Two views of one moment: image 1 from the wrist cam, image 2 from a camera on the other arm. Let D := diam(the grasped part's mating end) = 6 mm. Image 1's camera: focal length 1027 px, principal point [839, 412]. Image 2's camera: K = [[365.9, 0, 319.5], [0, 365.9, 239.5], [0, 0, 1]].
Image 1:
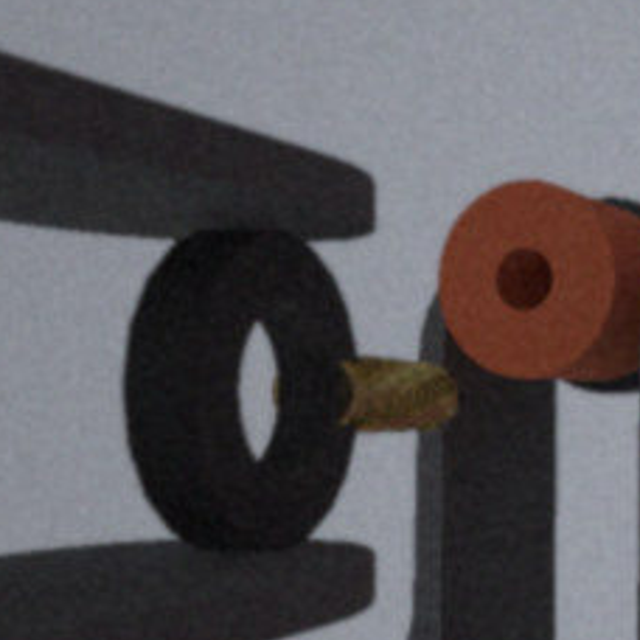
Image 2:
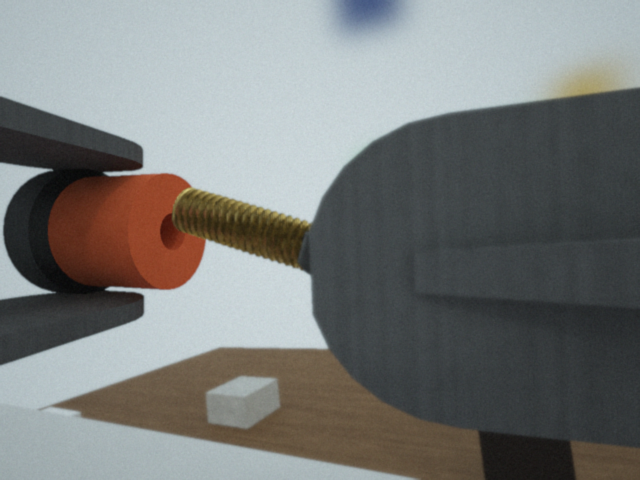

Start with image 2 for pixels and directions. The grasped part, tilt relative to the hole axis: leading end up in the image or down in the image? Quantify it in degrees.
15.6° up
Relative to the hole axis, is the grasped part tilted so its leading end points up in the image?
yes
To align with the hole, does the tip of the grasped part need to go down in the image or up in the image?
down
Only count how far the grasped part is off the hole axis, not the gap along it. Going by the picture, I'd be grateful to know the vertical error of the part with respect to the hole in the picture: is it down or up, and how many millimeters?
Up, 3.2 mm
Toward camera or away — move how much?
11.3 mm away from the camera.
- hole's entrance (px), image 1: [524, 278]
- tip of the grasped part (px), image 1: [425, 396]
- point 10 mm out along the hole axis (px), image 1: [461, 266]
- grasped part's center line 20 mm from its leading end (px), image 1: [311, 392]
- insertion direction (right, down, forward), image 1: [0.25, -0.01, 0.97]
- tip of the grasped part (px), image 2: [186, 209]
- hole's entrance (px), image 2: [173, 231]
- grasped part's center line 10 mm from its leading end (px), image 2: [256, 230]
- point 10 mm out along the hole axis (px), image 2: [227, 231]
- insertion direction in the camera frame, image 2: [-0.96, -0.01, 0.28]
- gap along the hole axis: 0.0109 m
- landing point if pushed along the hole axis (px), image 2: [117, 210]
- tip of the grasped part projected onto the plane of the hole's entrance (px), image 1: [497, 396]
